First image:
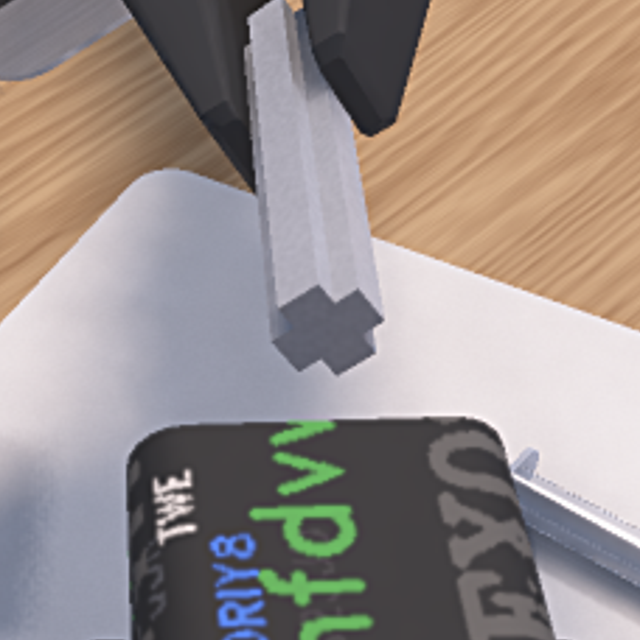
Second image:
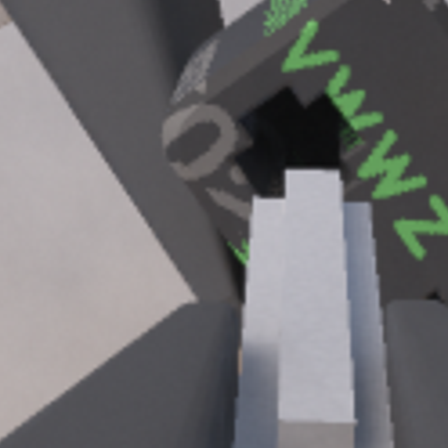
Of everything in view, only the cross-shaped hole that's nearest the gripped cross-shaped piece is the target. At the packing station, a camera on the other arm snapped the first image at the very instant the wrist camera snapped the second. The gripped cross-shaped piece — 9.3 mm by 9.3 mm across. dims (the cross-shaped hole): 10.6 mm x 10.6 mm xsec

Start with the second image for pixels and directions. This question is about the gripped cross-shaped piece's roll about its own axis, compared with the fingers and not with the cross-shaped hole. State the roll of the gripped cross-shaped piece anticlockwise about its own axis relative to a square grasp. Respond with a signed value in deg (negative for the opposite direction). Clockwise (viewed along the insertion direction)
-3
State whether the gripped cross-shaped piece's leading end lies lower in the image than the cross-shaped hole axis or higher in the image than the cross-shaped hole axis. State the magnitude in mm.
2.2 mm lower
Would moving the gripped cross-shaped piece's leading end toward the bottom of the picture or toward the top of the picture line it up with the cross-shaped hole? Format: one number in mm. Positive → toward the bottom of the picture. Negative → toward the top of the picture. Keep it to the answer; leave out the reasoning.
-2.2
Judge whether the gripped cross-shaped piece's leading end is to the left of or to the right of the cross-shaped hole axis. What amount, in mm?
1.1 mm right
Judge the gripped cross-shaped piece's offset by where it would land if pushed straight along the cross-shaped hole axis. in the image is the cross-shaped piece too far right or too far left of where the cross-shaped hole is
too far right
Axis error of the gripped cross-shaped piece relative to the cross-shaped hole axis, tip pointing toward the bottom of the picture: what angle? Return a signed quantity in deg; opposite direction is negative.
-5
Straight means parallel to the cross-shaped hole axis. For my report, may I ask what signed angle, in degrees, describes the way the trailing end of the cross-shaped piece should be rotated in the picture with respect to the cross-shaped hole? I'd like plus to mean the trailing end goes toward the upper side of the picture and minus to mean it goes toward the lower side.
+5°
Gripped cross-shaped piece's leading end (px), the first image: [327, 331]
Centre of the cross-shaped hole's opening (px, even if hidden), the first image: [361, 495]
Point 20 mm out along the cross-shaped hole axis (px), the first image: [328, 326]
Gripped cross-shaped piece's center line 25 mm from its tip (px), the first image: [307, 175]
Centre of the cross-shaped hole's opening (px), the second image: [297, 150]
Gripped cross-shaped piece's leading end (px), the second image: [310, 226]
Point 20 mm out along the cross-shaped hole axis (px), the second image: [296, 193]
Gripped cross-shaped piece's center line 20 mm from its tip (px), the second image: [310, 308]
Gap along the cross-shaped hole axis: 22.2 mm
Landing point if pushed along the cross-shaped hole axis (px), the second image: [309, 175]
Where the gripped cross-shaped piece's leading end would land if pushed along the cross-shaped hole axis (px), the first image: [363, 516]
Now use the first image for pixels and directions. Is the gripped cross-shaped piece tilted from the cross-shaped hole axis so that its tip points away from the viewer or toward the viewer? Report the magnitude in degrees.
5° toward
